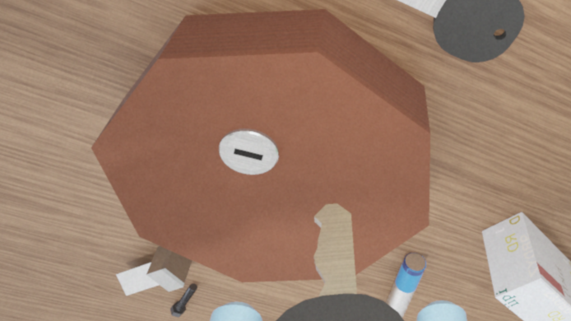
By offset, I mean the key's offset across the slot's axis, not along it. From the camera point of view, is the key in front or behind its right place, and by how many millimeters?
In front, 30.2 mm

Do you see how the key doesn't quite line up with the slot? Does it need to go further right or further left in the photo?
It needs to go further left.

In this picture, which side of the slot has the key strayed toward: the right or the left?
It has strayed toward the right.

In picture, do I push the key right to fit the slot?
No

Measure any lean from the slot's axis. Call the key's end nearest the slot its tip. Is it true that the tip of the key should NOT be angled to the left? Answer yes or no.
yes

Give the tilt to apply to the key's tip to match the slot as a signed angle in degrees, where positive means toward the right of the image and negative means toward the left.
+6°

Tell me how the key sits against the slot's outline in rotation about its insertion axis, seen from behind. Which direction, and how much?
Counterclockwise, 19 degrees

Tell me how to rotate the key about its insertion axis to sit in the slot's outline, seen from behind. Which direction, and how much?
Clockwise, 19 degrees
